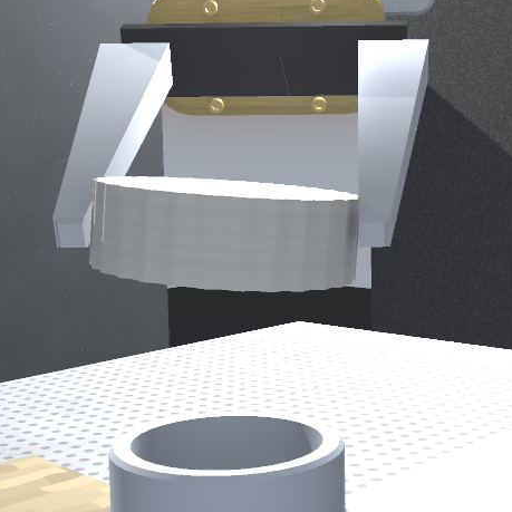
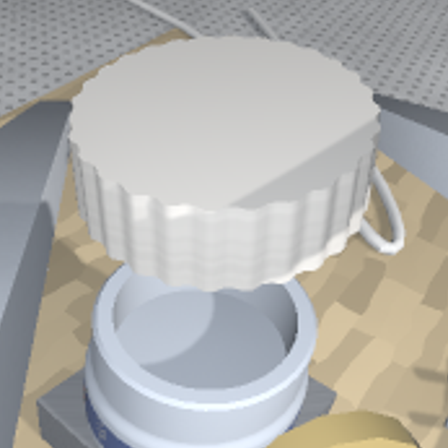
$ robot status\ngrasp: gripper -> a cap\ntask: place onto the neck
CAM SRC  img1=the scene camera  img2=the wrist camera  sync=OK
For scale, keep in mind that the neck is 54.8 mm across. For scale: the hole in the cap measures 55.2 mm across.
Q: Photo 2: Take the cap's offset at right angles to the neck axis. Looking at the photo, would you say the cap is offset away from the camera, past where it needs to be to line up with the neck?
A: Yes
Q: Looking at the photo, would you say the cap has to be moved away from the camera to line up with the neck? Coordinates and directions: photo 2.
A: No
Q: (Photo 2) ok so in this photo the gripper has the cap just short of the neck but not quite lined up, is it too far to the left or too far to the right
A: too far to the left
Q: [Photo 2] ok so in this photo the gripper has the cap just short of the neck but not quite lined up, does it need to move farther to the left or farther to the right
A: farther to the right
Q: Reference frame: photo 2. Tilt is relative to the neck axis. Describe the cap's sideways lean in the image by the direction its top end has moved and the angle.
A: Left, 5°
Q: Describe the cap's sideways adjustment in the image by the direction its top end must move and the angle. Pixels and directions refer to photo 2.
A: Right, 5°
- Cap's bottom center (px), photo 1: (223, 269)
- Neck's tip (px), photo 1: (227, 440)
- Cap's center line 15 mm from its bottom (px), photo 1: (227, 204)
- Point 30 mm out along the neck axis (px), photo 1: (223, 313)
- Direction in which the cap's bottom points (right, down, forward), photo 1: [-0.07, 0.99, 0.11]
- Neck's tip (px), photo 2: (206, 314)
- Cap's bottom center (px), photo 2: (223, 183)
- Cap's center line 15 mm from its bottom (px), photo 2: (223, 123)
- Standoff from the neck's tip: 40.4 mm
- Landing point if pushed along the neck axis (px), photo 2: (204, 309)
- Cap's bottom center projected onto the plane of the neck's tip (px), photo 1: (227, 442)
